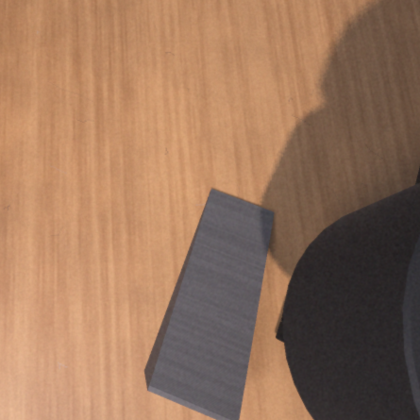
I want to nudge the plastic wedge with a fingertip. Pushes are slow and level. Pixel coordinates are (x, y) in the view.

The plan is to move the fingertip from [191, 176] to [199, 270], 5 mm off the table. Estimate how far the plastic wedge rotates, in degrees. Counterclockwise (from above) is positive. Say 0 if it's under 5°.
-17
